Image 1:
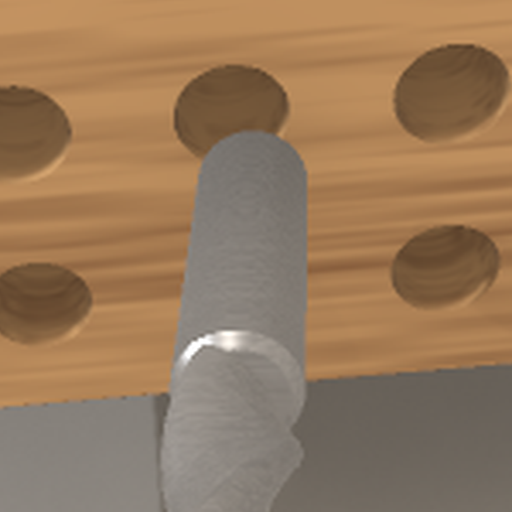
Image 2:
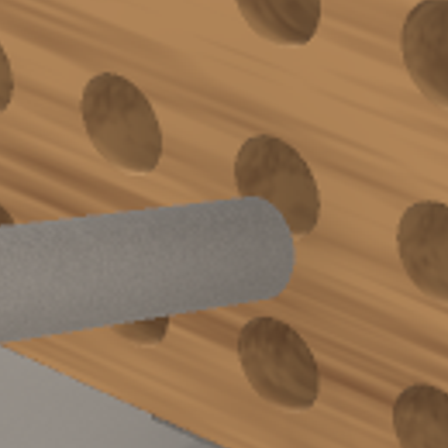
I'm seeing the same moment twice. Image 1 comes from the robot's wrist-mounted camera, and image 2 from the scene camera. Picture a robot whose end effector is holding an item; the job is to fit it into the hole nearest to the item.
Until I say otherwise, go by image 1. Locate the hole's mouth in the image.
[231, 115]
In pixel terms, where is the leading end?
[253, 178]
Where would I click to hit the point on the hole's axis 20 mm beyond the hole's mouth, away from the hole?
[249, 245]
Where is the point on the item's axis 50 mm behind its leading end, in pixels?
[233, 446]
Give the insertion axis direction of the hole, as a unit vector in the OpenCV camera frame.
[-0.03, -0.69, 0.72]
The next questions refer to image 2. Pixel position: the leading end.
[264, 247]
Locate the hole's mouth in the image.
[276, 187]
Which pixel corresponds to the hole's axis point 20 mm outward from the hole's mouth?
[139, 258]
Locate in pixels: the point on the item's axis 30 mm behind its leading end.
[28, 280]
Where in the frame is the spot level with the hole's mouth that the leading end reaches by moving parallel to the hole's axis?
[288, 234]
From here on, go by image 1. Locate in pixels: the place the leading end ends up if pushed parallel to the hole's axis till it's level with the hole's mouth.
[249, 155]
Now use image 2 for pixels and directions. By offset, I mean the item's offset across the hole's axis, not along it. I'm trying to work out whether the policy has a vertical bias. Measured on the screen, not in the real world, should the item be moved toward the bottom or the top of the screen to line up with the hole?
Top
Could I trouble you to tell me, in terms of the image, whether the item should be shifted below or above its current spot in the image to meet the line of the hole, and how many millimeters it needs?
Above, 4.6 mm
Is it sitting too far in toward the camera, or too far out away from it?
Too far out away from it
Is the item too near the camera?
No
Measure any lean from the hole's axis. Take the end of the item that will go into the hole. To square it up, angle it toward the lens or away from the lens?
Toward the lens
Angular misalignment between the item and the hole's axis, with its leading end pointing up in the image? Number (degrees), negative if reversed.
-14
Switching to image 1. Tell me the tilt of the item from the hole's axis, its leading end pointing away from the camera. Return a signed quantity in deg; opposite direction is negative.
14
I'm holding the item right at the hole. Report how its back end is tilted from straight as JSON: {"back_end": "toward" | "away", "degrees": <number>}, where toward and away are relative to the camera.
{"back_end": "toward", "degrees": 14}
